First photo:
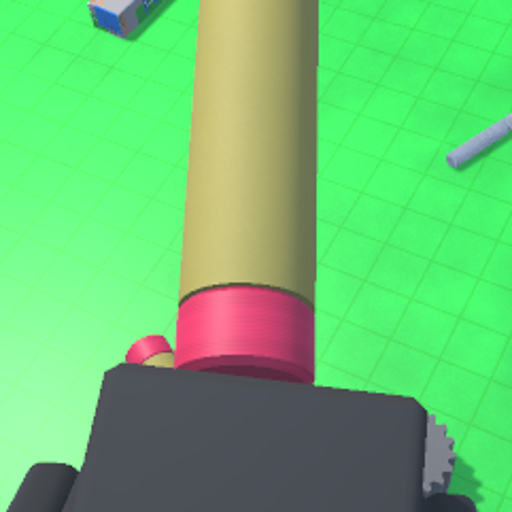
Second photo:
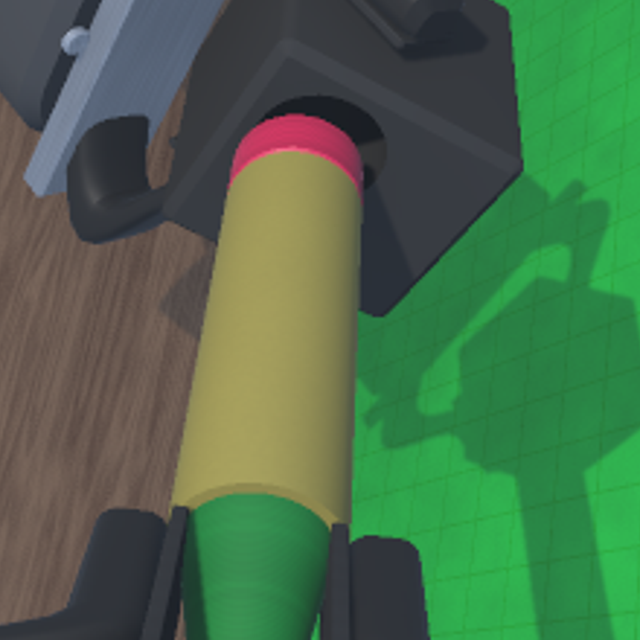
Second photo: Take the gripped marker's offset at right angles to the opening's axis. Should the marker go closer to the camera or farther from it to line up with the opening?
Closer
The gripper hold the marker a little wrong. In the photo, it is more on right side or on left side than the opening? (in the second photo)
Left side
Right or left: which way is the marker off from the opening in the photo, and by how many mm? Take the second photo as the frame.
Left, 2.7 mm
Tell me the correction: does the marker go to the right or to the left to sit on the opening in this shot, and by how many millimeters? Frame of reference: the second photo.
To the right, 2.7 millimeters
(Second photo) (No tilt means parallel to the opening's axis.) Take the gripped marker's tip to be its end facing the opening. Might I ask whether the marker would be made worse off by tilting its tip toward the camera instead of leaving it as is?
No
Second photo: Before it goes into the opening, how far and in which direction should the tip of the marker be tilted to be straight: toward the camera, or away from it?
7° toward the camera
